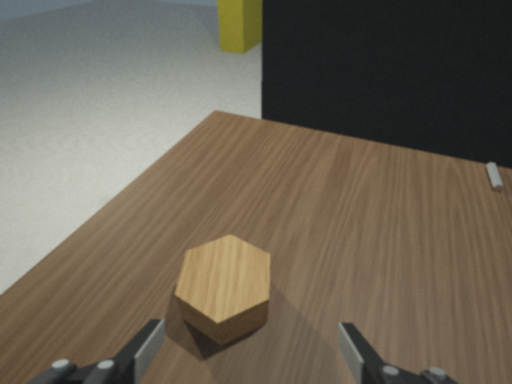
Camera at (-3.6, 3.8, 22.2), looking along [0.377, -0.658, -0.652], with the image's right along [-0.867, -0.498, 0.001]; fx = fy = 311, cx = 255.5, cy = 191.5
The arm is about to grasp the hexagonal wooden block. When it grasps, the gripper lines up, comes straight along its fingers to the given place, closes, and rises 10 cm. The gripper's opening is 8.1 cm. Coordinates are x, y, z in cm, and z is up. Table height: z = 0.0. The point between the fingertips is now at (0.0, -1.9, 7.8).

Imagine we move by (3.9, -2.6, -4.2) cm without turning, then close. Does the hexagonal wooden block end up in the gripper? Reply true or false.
false

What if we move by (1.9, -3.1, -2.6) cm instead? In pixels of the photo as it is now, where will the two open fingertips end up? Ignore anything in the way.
(183, 291) and (315, 293)

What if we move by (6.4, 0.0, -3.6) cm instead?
(97, 306) and (227, 308)

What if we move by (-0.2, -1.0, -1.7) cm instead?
(187, 331) and (342, 333)
